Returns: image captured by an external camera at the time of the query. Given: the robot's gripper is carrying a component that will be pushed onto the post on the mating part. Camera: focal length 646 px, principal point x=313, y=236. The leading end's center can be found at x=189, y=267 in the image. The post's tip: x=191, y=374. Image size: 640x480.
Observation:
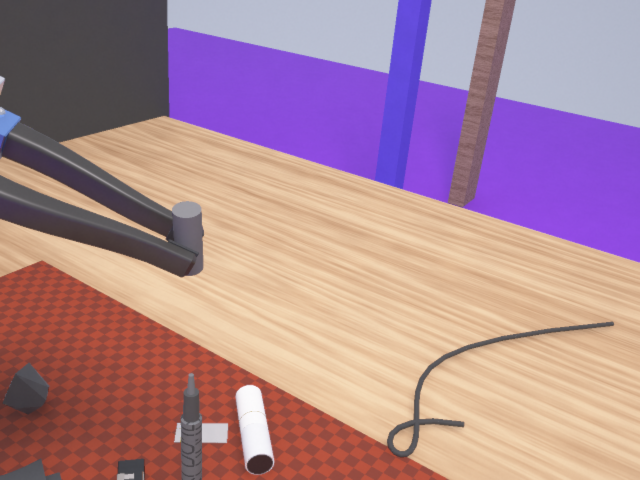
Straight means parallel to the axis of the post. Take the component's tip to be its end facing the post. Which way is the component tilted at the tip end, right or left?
Right
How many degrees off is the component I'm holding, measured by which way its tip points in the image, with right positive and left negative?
2.0°
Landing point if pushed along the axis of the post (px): x=190, y=377
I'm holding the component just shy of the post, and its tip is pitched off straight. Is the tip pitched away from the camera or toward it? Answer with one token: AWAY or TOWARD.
AWAY
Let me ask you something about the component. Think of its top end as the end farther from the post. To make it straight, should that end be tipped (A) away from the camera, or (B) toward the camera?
A
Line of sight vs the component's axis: 50.0 degrees
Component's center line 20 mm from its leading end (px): x=187, y=232
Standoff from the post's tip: 62.9 mm
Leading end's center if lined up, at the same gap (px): x=190, y=265
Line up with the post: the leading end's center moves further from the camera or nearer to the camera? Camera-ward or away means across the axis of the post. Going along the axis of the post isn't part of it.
Further
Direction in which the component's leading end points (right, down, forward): [-0.07, 0.79, 0.60]
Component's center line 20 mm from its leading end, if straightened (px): x=189, y=228
